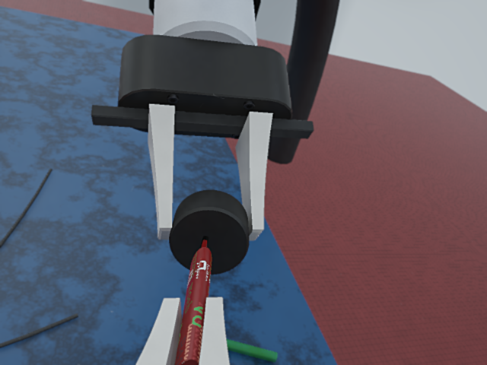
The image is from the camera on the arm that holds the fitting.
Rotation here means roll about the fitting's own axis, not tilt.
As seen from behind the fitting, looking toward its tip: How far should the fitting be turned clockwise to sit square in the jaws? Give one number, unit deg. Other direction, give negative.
-15
